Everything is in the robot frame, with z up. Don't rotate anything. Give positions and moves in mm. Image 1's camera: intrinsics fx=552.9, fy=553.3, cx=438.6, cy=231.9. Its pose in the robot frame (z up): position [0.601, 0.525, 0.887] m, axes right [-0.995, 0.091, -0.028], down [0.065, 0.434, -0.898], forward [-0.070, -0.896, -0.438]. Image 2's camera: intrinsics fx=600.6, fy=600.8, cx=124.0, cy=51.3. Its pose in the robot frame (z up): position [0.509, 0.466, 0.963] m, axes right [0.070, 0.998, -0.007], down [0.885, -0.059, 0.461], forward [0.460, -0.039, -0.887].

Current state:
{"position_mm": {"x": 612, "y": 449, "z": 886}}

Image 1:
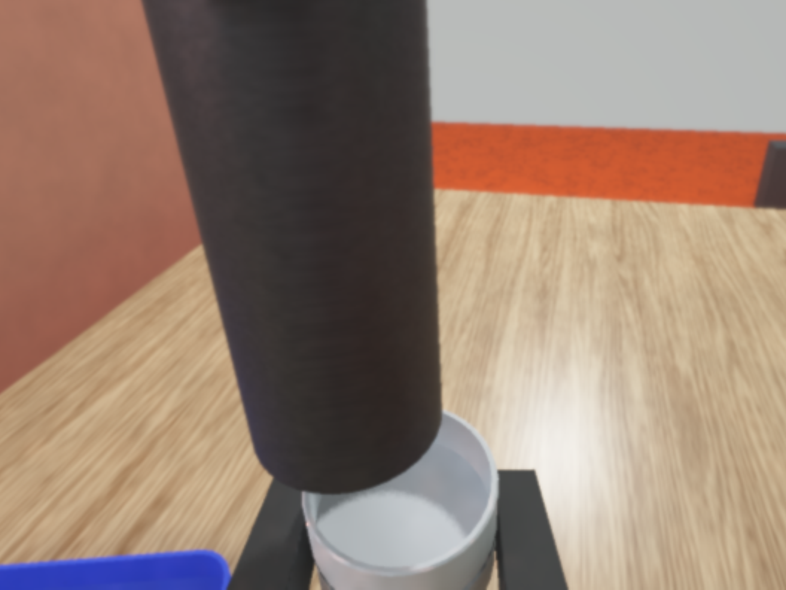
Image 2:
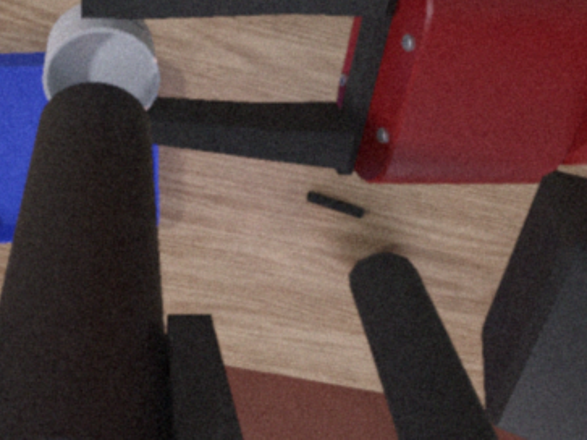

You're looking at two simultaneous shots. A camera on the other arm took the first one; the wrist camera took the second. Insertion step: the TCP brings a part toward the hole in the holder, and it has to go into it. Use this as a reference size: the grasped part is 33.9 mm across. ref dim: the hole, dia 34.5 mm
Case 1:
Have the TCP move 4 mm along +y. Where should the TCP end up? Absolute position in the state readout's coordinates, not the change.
{"x": 612, "y": 453, "z": 886}
